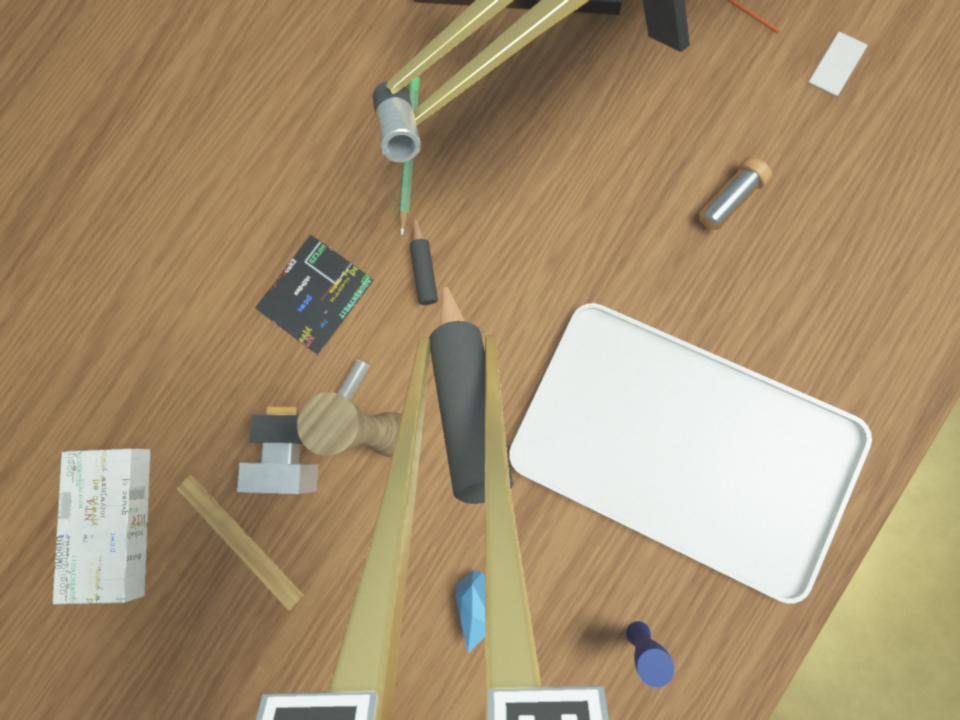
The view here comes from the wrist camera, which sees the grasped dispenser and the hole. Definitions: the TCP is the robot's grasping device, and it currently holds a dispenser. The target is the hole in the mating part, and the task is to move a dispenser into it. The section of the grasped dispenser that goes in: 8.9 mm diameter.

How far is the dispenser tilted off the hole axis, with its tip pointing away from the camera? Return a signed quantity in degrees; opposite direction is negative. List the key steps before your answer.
Tip at [445, 288]
50 mm back along its center line: [473, 436]
If it were straight, that would be at [477, 435]
The difference has a component of 0.1 px away from the camera
At about 1.82 px/mm, that's 0.1 / 1.82 = 0.1 mm
Its back end leans asin(0.1 / 50) = 0° that way
=> 0
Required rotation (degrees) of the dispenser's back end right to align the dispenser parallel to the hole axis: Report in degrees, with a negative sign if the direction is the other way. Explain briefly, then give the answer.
Tip at [445, 288]
50 mm back along its center line: [473, 436]
If it were straight, that would be at [477, 435]
The difference has a component of 4.5 px left
At about 3.91 px/mm, that's 4.5 / 3.91 = 1.2 mm
Its back end leans asin(1.2 / 50) = 1° that way, so its tip points right
=> 1
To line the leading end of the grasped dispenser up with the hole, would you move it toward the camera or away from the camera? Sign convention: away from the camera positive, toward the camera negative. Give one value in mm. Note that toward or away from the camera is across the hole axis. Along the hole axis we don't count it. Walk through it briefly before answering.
Tip at [445, 288], hole at [401, 146]
Gap along the axis ≈ 65.0 mm
Pushed straight in, it lands at [415, 150]
Its miss has a component of 6.1 px away from the camera
Scale that way ≈ 2.37 px/mm
Offset = 6.1 / 2.37 = 2.6 mm
=> -2.6
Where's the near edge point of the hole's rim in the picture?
[398, 135]
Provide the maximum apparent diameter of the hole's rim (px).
29 px
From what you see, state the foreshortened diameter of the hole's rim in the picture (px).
24 px
